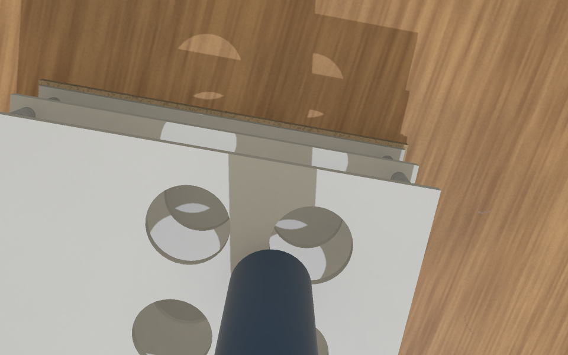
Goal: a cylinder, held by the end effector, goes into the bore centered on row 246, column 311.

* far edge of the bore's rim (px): (311, 284)
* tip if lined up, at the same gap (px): (311, 250)
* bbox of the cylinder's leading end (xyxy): [236, 253, 304, 314]

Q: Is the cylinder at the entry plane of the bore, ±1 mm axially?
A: no
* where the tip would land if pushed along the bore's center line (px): (270, 279)

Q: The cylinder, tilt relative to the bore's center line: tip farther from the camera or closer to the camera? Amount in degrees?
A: 0°
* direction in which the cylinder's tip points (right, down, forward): [0.00, -0.27, 0.96]

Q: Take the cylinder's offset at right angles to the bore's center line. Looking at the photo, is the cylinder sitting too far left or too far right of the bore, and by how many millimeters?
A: Too far left, 11.7 mm
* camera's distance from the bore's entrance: 16.8 cm
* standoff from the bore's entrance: 3.0 mm
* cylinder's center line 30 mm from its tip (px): (267, 341)
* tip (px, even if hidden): (270, 284)

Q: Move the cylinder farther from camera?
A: No

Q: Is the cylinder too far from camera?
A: Yes
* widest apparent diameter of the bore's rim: 84 px
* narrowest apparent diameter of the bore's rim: 77 px
